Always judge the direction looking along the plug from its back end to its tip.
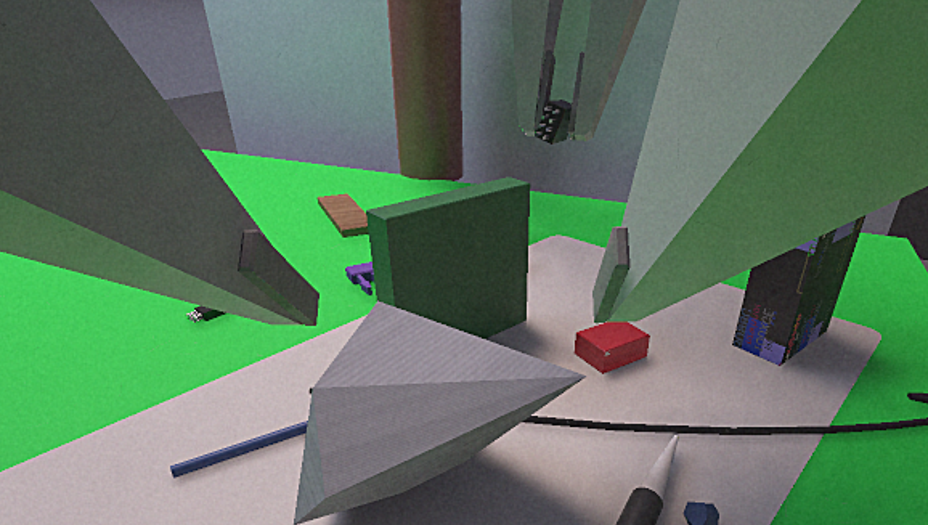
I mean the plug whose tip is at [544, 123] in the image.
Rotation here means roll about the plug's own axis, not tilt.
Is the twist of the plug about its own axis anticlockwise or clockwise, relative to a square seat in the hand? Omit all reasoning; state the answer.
Anticlockwise

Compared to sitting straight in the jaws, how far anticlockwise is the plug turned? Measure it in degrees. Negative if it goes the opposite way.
+19
